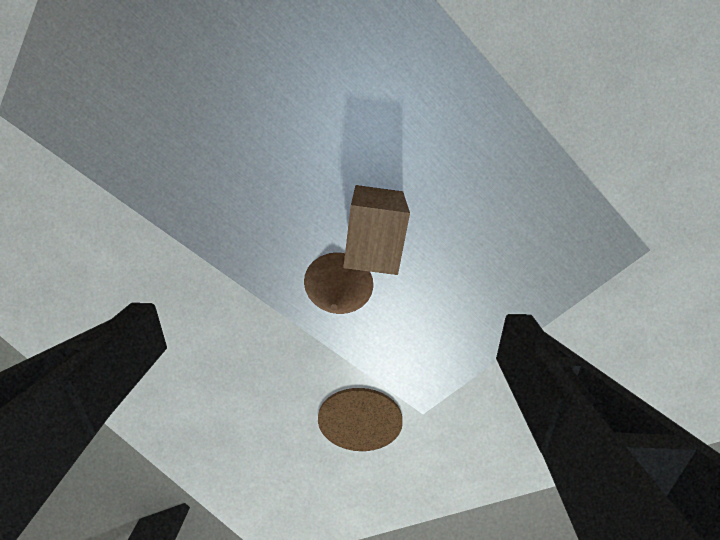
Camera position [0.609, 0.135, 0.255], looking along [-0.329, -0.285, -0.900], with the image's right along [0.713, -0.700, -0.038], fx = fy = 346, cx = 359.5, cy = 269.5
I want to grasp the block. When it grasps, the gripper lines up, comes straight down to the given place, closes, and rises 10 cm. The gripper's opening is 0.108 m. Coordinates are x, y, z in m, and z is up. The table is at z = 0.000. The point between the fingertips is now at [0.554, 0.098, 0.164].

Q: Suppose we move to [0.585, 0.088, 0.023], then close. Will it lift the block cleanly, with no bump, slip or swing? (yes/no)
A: no
